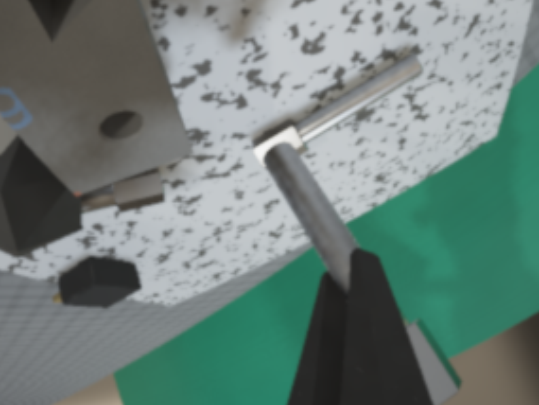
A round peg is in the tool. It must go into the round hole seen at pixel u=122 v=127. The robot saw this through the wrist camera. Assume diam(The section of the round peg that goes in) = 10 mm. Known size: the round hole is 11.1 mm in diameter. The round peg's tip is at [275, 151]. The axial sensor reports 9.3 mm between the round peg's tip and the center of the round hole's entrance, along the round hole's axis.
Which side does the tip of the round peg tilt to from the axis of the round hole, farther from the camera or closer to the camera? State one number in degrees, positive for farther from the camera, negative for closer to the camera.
1
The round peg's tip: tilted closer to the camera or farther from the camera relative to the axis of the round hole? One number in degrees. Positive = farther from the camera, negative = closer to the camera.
1
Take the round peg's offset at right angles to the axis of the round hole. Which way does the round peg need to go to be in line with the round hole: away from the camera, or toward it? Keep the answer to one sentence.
It needs to go toward the camera.
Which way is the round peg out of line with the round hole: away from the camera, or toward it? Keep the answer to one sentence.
It is out of line away from the camera.
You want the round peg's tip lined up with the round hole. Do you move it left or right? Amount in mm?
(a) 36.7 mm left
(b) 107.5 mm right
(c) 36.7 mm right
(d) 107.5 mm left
a
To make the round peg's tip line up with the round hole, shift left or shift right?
left
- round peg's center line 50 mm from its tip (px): [371, 302]
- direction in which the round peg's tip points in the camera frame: [-0.45, -0.71, 0.54]
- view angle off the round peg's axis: 61°
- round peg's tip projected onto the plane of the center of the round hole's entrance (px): [264, 126]
